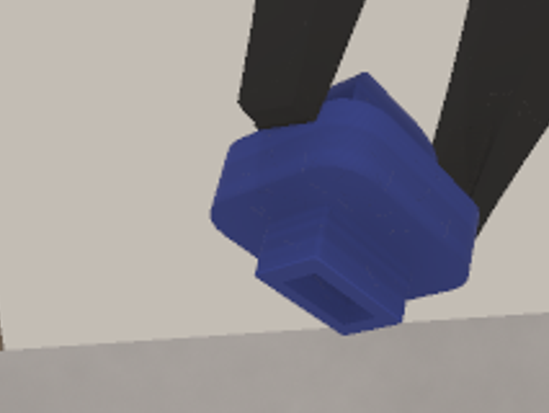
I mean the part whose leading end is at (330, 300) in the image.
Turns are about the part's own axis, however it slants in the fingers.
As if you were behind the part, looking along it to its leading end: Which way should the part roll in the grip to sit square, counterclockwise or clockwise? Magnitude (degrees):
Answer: Counterclockwise, 3 degrees

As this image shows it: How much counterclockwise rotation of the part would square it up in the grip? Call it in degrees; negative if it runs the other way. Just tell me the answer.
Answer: -3

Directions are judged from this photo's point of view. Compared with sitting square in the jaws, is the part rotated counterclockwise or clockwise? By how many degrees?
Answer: Counterclockwise, 3 degrees
